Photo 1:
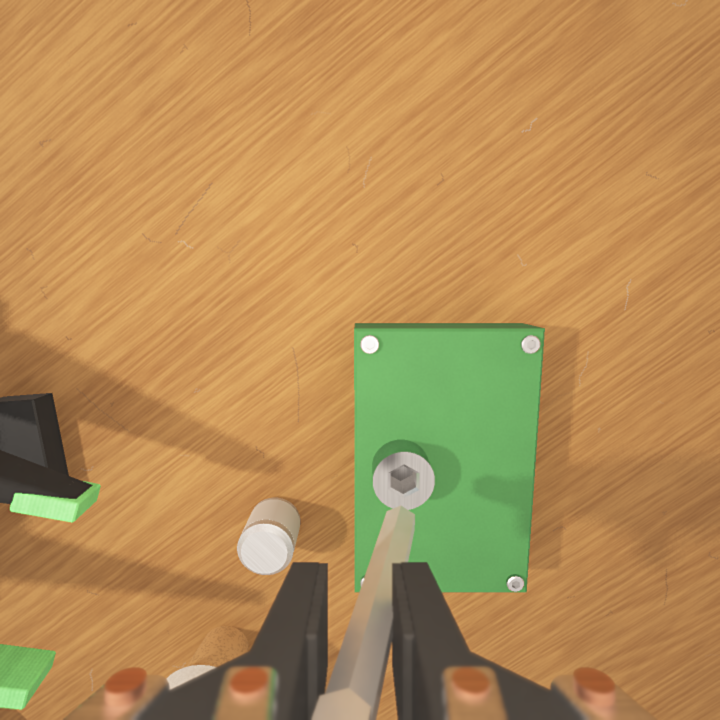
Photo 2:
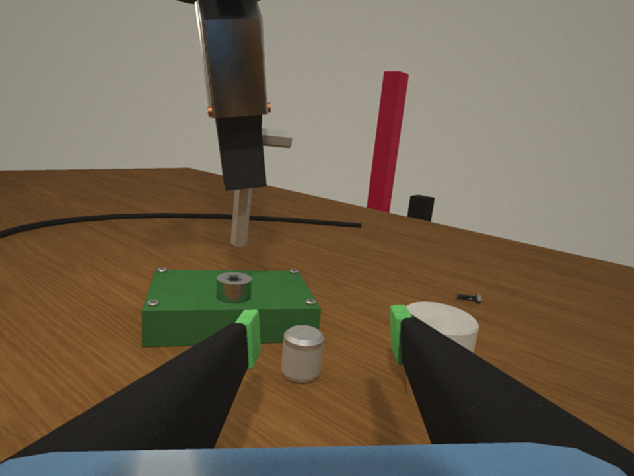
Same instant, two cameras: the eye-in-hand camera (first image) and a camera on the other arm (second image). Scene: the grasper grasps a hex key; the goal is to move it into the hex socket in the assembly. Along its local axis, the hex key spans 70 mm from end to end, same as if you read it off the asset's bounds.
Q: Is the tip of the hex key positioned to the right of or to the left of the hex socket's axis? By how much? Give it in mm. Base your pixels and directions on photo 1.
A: 3 mm left
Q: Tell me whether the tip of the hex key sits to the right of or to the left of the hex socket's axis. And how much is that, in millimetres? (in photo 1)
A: 3 mm left
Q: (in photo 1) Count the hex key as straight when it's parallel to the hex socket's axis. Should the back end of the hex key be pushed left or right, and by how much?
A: Right, 13°
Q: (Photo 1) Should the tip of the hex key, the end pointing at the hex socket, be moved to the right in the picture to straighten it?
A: No
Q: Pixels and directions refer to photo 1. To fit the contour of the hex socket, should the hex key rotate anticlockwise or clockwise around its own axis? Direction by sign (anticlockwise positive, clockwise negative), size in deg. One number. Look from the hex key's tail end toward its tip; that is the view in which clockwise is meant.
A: 0
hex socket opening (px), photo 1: [403, 481]
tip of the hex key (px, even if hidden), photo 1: [400, 519]
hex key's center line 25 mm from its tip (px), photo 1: [386, 573]
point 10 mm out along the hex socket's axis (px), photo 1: [406, 494]
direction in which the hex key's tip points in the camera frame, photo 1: [0.23, -0.17, 0.96]
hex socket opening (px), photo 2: [234, 278]
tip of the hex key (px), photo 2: [238, 243]
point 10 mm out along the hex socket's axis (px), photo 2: [235, 262]
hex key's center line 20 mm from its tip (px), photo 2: [241, 213]
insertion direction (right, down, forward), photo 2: [-0.10, 0.96, 0.25]
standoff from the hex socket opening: 23 mm
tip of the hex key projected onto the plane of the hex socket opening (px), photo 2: [236, 279]
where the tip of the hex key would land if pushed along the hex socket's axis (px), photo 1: [394, 484]
